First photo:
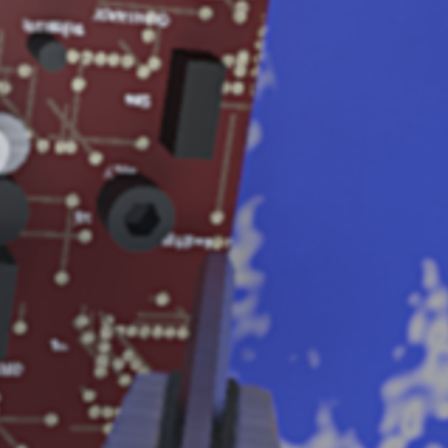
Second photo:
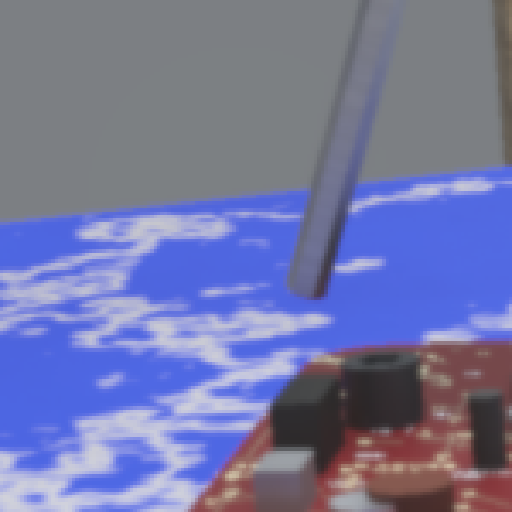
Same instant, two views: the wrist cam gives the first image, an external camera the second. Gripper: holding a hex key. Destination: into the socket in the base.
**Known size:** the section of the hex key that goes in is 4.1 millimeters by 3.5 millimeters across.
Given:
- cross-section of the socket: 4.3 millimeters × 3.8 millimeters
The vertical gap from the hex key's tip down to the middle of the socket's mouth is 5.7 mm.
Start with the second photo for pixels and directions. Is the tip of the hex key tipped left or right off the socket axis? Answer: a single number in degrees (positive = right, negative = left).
-19
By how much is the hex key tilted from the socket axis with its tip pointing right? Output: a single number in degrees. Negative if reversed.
-19
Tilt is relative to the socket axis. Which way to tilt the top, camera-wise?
Away from the camera.
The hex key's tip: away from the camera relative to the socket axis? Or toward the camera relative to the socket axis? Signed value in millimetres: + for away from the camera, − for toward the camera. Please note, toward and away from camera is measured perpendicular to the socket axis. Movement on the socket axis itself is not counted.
4.4
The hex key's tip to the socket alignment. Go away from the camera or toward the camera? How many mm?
Toward, 4.4 mm
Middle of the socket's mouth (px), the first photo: [142, 219]
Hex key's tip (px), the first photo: [217, 267]
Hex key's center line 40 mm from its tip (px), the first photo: [199, 410]
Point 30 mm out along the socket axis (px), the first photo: [228, 321]
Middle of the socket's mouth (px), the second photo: [380, 359]
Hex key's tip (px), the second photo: [304, 293]
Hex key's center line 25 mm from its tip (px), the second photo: [373, 36]
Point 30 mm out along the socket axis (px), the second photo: [352, 33]
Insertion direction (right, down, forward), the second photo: [0.09, 0.98, 0.18]
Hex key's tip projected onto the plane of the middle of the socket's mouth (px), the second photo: [309, 354]
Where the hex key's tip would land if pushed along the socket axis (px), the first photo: [201, 249]
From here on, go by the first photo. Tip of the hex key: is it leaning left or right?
Right.
